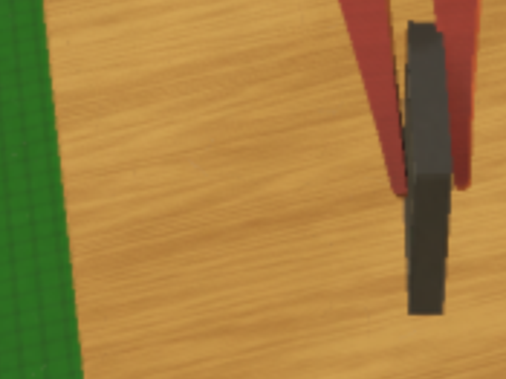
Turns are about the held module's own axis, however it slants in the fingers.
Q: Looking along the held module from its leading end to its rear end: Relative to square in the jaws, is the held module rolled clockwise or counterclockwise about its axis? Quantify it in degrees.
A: Clockwise, 10°

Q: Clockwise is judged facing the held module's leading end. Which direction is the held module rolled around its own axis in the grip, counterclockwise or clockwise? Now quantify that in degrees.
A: Clockwise, 10°

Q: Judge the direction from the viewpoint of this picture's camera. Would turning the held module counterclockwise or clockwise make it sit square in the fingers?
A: Counterclockwise
